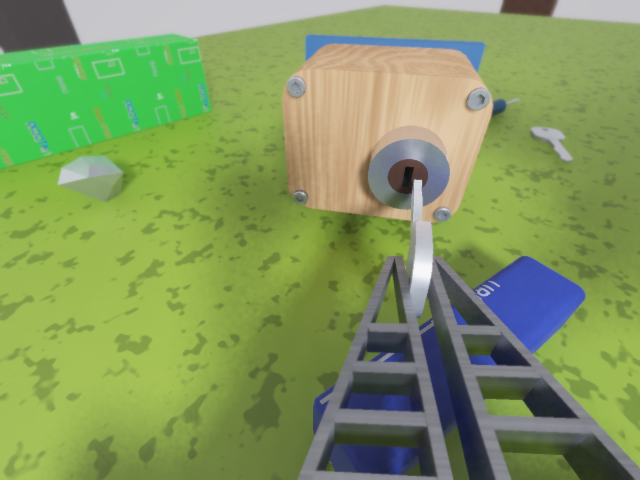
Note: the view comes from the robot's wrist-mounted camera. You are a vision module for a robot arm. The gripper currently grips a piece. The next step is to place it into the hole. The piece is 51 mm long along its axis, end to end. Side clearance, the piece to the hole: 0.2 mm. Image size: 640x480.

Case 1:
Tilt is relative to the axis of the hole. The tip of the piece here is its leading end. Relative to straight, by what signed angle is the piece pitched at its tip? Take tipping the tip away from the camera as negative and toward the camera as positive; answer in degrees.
-3°
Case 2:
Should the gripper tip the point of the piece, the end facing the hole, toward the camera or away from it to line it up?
Toward the camera
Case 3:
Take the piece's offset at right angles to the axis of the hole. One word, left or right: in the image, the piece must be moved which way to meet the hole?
left
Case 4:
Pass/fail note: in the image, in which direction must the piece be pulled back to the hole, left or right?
Left
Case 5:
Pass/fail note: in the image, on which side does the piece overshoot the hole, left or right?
Right
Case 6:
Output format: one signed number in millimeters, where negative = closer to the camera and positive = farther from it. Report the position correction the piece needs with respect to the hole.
-0.8
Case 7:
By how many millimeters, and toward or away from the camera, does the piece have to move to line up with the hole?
0.8 mm toward the camera.
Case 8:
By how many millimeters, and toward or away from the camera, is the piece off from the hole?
0.8 mm away from the camera.
